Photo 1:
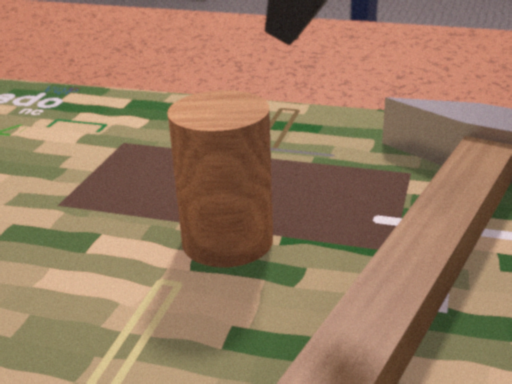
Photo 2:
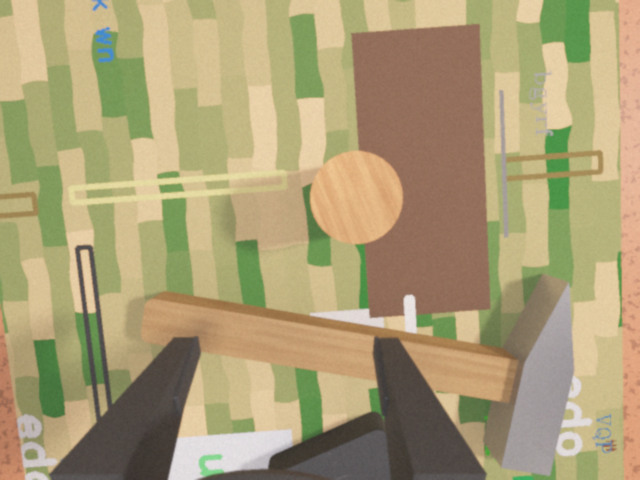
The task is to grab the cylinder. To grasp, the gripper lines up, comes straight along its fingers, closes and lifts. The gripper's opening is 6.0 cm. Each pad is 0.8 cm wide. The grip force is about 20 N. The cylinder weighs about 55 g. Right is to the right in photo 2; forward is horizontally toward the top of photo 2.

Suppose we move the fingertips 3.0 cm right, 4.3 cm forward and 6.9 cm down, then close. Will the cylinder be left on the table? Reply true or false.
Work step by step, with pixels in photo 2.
Open fingertips: [296, 212] and [417, 213]
Their height above the table: 5.0 cm
Way in: clear.
The fingers overlap it by 1.9 cm from their tips.
Width at the pads: 4.0 cm
Once gripped, the pads press on it about 10° from head-on.
Weight: about 55 g
Center of mass: [351, 197]
The pads can hold that.
Answer: false

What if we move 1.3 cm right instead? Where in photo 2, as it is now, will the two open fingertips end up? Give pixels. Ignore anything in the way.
[236, 344] and [409, 344]

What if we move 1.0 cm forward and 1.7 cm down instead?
[211, 304] and [367, 304]
